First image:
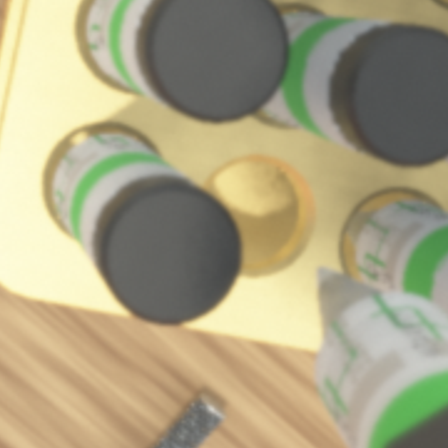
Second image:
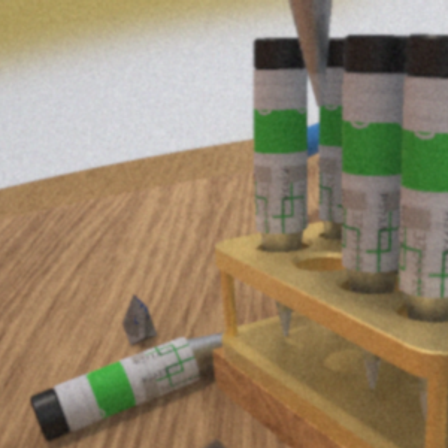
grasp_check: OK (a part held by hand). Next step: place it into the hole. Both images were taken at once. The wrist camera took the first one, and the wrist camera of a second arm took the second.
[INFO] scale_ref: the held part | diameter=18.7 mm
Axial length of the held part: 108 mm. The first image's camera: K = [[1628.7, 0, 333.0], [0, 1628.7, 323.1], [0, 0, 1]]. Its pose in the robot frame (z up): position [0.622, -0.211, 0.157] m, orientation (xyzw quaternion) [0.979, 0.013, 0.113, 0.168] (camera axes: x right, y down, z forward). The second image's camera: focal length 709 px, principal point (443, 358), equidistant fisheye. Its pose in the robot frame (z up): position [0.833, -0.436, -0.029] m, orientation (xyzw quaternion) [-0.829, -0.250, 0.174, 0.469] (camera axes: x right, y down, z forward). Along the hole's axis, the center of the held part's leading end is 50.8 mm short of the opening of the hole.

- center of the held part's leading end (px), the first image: (321, 272)
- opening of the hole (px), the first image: (255, 216)
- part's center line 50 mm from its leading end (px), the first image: (407, 389)
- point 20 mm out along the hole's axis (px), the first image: (280, 234)
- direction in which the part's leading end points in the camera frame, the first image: [-0.21, -0.31, 0.93]
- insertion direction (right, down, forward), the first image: [-0.25, -0.21, 0.95]
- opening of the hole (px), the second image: (323, 261)
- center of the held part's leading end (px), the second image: (320, 106)
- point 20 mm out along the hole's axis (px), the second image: (323, 201)
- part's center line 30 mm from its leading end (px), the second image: (311, 11)
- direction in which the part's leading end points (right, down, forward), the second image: [0.05, 0.88, 0.47]
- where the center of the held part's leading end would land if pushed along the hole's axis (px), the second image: (320, 261)
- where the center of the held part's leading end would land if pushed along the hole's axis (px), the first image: (250, 221)
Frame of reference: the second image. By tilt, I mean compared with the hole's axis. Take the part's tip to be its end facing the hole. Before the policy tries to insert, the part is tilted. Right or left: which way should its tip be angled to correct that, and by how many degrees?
Left, 6 degrees
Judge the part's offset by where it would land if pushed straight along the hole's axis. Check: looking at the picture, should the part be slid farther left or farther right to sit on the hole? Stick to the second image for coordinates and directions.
Farther right
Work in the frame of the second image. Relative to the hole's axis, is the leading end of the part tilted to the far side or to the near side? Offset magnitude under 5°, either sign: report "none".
none
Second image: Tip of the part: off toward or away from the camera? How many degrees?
Away, 2°
